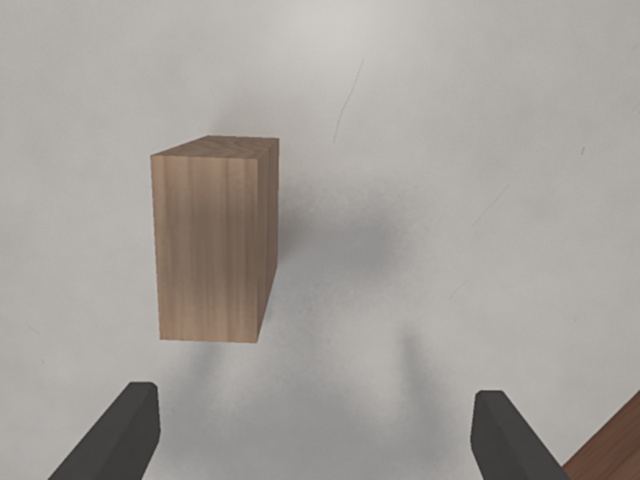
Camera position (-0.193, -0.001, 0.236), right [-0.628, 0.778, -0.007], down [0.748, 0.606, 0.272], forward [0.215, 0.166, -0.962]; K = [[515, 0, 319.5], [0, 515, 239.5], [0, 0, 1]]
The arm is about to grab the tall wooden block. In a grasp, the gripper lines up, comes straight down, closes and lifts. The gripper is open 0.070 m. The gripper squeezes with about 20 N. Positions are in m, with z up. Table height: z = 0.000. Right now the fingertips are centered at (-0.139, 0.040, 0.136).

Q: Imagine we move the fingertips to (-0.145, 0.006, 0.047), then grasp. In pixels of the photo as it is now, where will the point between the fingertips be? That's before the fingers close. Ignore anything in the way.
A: (257, 211)

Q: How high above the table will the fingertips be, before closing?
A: 0.047 m

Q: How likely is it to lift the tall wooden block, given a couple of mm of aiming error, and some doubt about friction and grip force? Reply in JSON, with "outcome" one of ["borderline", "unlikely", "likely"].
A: {"outcome": "likely"}
